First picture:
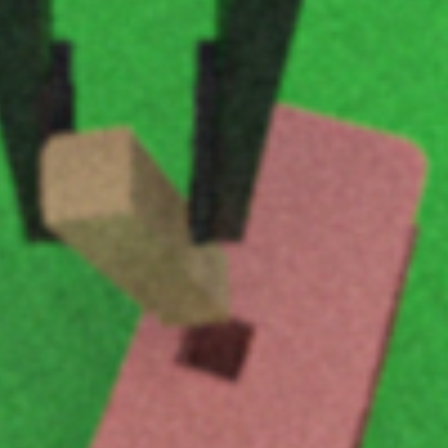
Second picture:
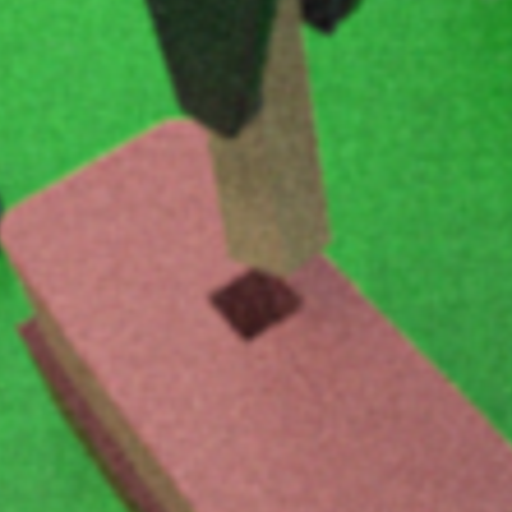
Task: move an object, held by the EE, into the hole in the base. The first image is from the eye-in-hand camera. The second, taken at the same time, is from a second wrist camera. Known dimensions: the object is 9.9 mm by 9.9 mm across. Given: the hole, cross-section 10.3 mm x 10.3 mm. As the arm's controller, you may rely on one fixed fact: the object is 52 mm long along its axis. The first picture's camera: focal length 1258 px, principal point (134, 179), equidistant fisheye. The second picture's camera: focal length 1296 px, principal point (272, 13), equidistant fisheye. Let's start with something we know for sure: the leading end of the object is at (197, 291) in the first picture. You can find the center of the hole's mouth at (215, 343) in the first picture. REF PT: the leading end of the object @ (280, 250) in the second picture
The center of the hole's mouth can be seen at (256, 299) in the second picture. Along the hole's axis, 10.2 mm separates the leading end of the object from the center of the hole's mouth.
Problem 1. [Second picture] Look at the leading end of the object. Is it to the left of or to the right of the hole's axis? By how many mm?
right, 4.7 mm

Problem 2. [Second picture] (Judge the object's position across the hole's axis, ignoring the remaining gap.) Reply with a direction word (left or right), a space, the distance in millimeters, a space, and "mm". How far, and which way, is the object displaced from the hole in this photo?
right 4.7 mm

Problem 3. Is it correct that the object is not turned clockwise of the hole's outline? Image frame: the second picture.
Yes

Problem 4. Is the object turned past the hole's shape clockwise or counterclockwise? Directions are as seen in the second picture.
counterclockwise

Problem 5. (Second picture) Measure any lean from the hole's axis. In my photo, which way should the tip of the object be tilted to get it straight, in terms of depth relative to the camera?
Away from the camera

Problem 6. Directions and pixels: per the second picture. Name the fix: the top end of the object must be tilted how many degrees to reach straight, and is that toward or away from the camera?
21 degrees toward the camera
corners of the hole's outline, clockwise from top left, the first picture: (193, 305), (256, 324), (237, 382), (172, 362)
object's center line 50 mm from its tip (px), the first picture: (93, 181)
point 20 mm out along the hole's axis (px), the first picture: (223, 281)
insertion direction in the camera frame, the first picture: [0.00, 0.55, 0.84]
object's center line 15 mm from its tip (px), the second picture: (264, 151)
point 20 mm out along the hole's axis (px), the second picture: (234, 209)
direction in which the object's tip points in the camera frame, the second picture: [0.14, 0.92, 0.36]
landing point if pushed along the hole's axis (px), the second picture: (289, 294)
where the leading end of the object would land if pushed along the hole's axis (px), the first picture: (194, 322)

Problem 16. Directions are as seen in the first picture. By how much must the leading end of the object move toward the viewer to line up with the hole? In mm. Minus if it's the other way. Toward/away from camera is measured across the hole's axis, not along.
3.2
